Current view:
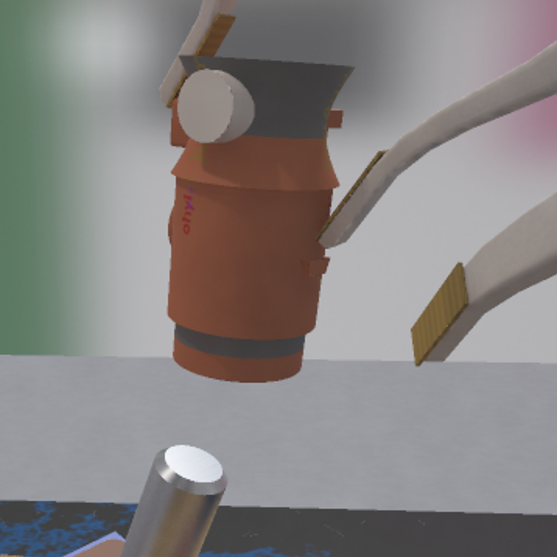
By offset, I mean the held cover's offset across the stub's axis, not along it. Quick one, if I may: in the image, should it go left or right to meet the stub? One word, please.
left
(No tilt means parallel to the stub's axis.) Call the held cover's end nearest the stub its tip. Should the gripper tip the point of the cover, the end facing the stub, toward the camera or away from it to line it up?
Away from it
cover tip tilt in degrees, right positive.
14.6
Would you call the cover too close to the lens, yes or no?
No
